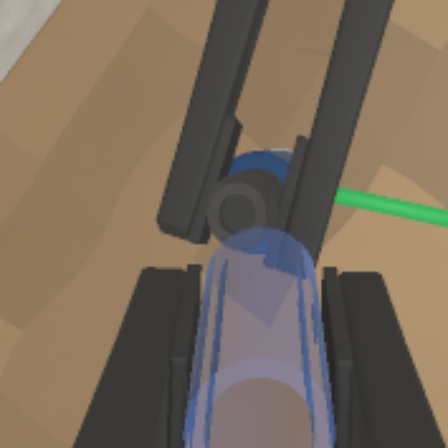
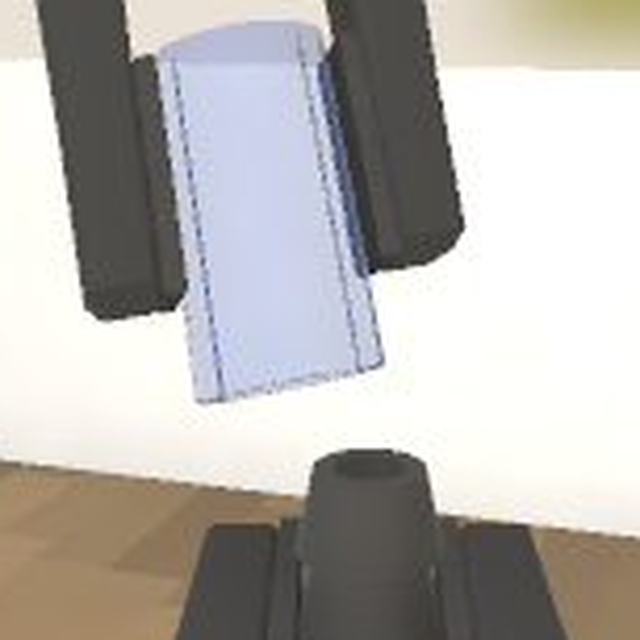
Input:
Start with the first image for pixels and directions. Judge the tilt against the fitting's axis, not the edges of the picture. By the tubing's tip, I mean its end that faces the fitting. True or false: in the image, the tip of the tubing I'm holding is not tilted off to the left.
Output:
False
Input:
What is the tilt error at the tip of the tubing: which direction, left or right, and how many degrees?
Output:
Left, 6°
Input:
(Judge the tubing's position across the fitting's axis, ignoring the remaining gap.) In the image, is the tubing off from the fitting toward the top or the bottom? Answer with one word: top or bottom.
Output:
bottom
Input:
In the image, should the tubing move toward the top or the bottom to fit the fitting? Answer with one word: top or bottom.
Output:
top
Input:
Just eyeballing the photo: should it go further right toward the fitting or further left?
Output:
It should go further left.
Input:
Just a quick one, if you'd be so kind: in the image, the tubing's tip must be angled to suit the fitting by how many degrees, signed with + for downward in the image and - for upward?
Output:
+20°
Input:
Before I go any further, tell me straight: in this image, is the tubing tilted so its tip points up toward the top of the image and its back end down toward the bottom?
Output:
Yes
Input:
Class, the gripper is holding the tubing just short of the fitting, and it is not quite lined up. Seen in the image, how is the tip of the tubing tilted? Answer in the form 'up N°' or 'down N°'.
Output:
up 20°
